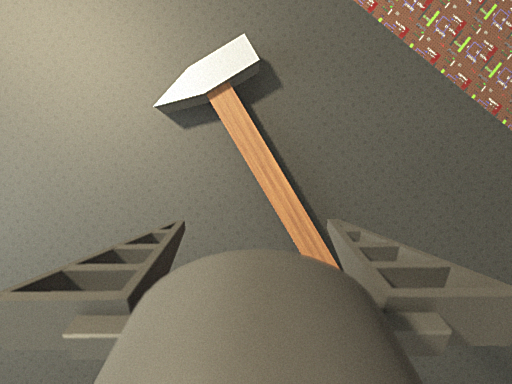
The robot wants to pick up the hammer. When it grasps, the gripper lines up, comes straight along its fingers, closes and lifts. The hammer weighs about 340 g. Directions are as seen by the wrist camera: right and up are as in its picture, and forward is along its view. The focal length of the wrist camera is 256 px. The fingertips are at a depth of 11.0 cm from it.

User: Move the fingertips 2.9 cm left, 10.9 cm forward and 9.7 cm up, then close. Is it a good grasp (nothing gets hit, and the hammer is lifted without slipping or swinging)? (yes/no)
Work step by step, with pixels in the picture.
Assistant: Open fingertips: [186, 95] and [258, 94]
Their height above the table: 0.5 cm
Way in: a finger hits the hammer at [177, 98].
Answer: no

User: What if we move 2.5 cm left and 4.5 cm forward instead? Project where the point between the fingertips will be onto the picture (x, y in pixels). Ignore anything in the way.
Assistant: [214, 214]

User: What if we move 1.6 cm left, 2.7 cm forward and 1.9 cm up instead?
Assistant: [225, 181]
